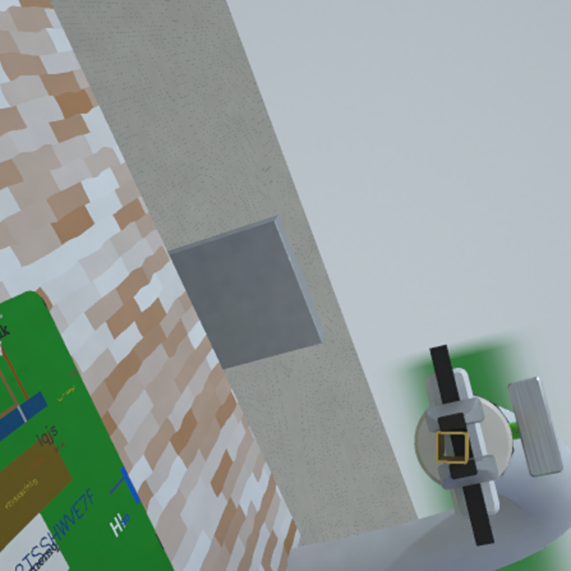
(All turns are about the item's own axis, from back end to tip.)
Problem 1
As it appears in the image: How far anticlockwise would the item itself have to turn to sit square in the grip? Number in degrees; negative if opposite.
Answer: +14

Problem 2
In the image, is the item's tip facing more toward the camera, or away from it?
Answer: Toward
